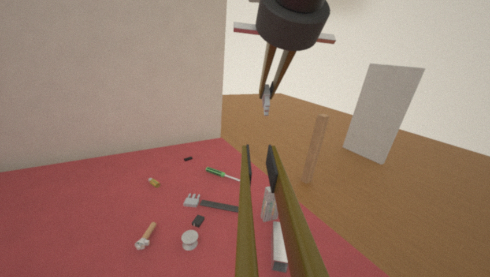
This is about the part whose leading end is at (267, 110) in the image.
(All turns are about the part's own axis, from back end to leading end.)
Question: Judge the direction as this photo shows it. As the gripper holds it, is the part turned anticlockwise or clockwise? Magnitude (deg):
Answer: 8 degrees anticlockwise

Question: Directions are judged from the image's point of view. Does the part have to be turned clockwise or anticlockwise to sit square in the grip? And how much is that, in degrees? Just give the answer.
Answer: 8 degrees clockwise
